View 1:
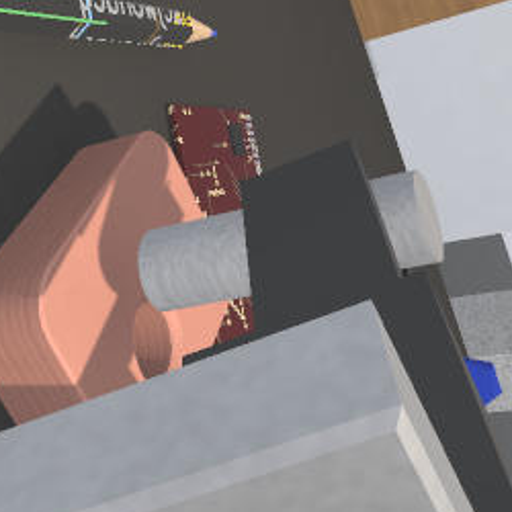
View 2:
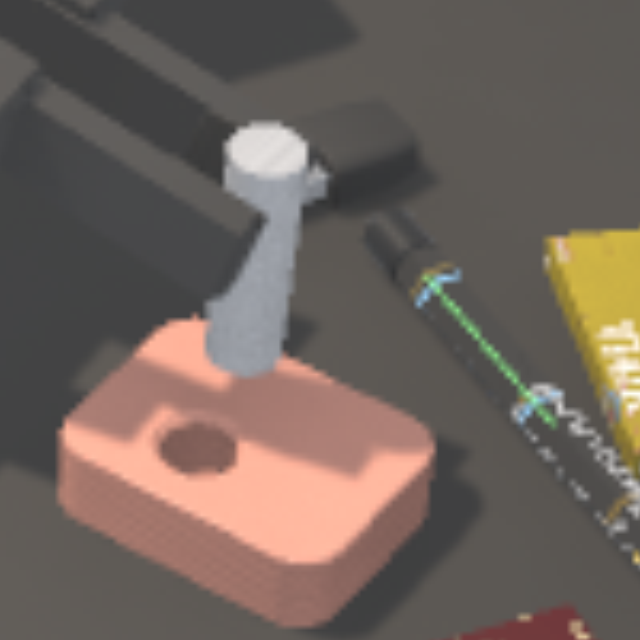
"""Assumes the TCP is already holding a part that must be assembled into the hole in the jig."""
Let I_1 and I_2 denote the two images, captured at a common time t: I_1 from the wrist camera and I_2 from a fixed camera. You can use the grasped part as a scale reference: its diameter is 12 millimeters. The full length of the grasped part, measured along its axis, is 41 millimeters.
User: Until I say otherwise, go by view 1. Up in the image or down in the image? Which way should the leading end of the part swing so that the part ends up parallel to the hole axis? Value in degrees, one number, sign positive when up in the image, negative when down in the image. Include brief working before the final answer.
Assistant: Leading end at (159, 269)
30 mm back along its center line: (350, 230)
If it were straight, that would be at (349, 234)
The difference has a component of 3.8 px up in the image
At about 7.7 px/mm, that's 3.8 / 7.7 = 0.5 mm
Its rear end leans asin(0.5 / 30) = 1° that way, so its leading end points down in the image
=> 1

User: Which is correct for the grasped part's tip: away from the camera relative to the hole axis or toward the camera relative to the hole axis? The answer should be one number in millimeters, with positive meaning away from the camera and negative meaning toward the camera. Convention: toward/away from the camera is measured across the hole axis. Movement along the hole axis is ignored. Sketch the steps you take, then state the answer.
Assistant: View 1: leading end at (159, 269), hole at (159, 340)
View 2: leading end at (242, 349), hole at (199, 443)
Let g be the gap along the axis, d the offset away from view 1's camera, and s the offset downward in view 1
s ≈ -10.3 mm
In view 1 it looks 1.2 mm out along the axis: 0.85 g + 0.52 d + 0.02 s = 1.2
In view 2 it looks 15.0 mm out along the axis: 0.73 g - 0.63 d - 0.26 s = 15.0
Solving: g = 8.0 mm, d = -10.3 mm
=> -10.3

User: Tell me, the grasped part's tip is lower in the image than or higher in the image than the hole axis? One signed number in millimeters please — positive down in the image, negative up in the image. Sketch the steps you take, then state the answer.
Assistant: Leading end at (159, 269), hole at (159, 340)
Gap along the axis ≈ 8.0 mm
Pushed straight in, it lands at (115, 278)
Its miss has a component of 68.8 px up in the image
Scale that way ≈ 6.69 px/mm
Offset = 68.8 / 6.69 = 10.3 mm
=> -10.3
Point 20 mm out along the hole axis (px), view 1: (272, 324)
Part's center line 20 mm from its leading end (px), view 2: (254, 253)
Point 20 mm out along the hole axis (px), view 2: (207, 346)
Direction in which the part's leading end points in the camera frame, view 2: [-0.05, 0.72, 0.69]
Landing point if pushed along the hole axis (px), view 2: (239, 387)
